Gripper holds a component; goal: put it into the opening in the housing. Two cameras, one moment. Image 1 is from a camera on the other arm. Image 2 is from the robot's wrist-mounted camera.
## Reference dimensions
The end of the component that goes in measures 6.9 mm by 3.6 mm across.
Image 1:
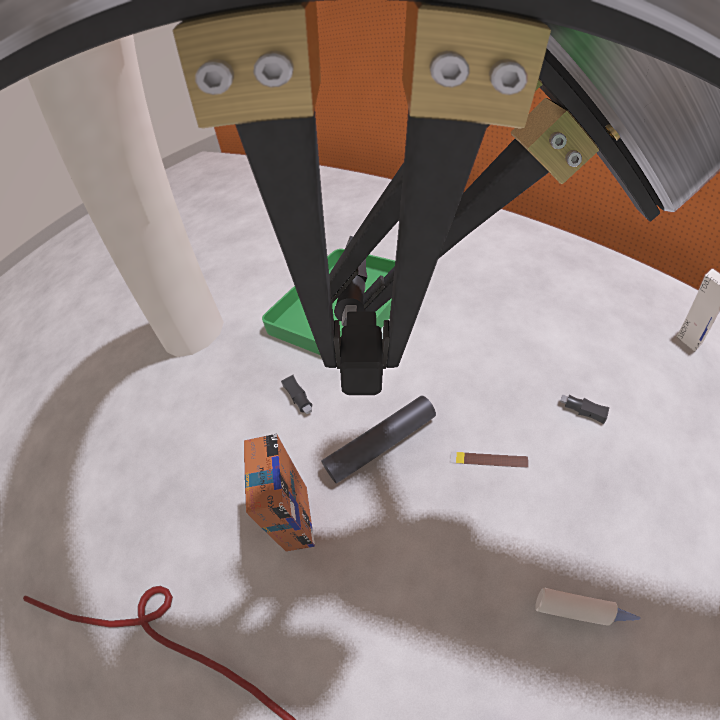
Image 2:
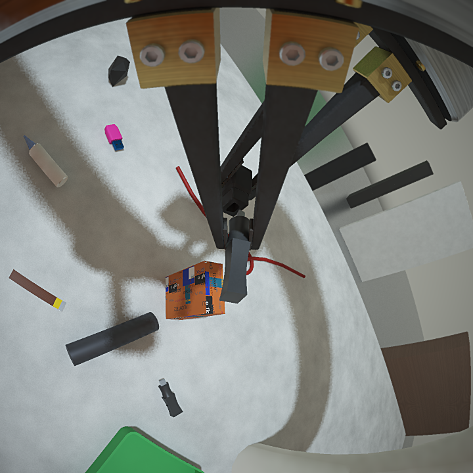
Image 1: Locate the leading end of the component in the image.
(348, 322)
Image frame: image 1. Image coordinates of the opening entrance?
(361, 324)
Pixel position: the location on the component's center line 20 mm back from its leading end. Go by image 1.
(351, 285)
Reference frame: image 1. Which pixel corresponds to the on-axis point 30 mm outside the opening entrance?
(361, 270)
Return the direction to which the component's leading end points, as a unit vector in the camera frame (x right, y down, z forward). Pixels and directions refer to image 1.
[-0.04, 0.78, -0.63]
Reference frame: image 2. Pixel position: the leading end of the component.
(240, 213)
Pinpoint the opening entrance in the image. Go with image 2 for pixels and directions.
(233, 208)
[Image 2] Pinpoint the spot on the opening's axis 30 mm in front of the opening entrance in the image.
(229, 264)
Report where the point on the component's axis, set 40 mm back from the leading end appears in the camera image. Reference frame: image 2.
(233, 291)
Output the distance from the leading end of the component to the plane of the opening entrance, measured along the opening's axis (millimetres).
1 mm
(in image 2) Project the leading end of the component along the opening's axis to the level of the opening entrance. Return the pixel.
(240, 211)
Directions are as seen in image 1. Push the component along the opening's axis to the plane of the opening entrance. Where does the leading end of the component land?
(348, 325)
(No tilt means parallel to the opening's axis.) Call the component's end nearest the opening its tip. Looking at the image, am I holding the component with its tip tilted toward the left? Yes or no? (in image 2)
No
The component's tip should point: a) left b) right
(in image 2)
a
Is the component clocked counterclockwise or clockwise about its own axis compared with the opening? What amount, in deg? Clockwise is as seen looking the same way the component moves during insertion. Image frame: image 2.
Counterclockwise, 19°
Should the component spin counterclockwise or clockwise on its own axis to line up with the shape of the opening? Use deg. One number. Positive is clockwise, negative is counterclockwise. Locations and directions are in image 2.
19
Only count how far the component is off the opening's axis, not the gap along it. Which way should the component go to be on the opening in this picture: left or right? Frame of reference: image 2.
left
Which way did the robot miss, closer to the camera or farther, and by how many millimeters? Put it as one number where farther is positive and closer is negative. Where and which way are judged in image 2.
+3 mm
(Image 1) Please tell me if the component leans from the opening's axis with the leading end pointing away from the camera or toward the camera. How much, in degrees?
0°
